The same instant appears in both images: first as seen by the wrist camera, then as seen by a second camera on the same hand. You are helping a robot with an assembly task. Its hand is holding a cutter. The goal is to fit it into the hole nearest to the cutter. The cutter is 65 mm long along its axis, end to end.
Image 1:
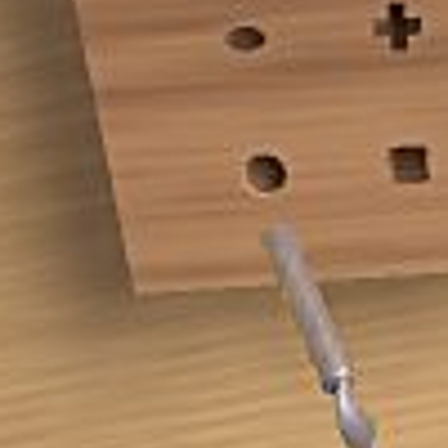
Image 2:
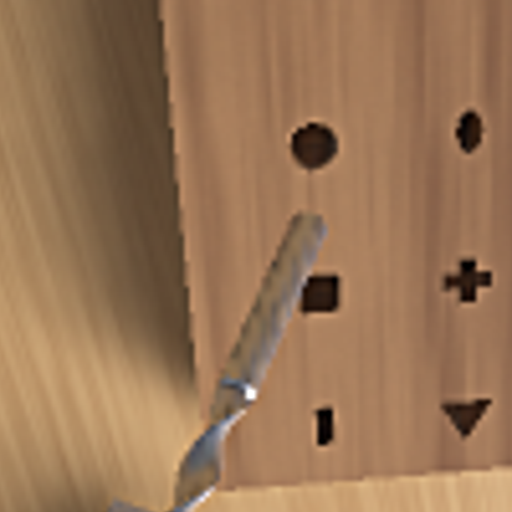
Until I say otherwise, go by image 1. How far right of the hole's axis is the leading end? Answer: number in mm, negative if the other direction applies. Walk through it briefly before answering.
Leading end at (276, 233), hole at (264, 175)
Gap along the axis ≈ 17.7 mm
Pushed straight in, it lands at (284, 184)
Its miss has a component of 21.1 px right
Scale that way ≈ 6.49 px/mm
Offset = 21.1 / 6.49 = 3.3 mm
=> 3.3
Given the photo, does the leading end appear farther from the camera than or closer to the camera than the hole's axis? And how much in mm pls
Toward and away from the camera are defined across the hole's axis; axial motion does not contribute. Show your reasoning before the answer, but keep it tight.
Image 1: leading end at (276, 233), hole at (264, 175)
Image 2: leading end at (310, 223), hole at (312, 146)
Let g be the gap along the axis, d the offset away from image 1's camera, and s the offset to the right in image 1
s ≈ 3.2 mm
In image 1 it looks 7.7 mm out along the axis: 0.4 g + 0.92 d - 0.02 s = 7.7
In image 2 it looks 9.4 mm out along the axis: 0.39 g - 0.38 d + 0.84 s = 9.4
Solving: g = 17.9 mm, d = 0.7 mm
=> Farther, 0.7 mm
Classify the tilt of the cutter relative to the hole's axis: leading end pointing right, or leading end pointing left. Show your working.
Leading end at (276, 233)
30 mm back along its center line: (341, 388)
If it were straight, that would be at (259, 332)
The difference has a component of 93.7 px right
At about 7.55 px/mm, that's 93.7 / 7.55 = 12.4 mm
Its tail end leans asin(12.4 / 30) = 24° that way, so its leading end points left
=> Left
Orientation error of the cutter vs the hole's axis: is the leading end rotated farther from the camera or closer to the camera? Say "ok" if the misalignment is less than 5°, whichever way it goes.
Closer
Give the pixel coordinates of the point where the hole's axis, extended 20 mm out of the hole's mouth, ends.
(253, 230)
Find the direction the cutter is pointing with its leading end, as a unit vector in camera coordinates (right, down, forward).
[-0.34, -0.81, 0.49]
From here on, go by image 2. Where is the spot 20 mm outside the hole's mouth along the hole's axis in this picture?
(324, 208)
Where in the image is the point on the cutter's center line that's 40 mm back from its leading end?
(203, 463)
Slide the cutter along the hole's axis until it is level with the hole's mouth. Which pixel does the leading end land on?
(301, 167)
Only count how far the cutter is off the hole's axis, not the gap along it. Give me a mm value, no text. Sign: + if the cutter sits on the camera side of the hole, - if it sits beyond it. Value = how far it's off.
-2.7
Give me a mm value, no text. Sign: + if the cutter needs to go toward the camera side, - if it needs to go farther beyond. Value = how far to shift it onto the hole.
2.7
